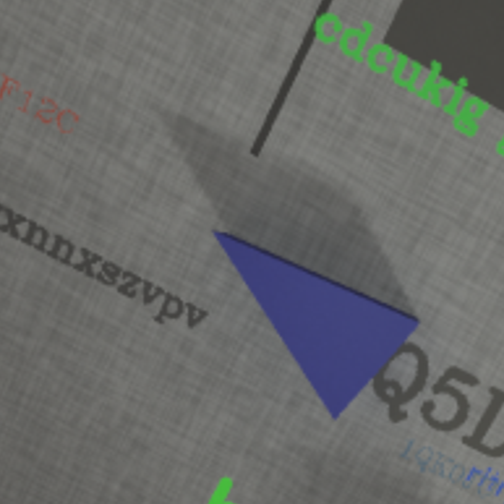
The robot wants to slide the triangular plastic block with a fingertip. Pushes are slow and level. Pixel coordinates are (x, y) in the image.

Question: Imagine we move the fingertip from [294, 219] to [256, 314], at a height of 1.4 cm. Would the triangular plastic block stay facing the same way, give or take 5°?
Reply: No
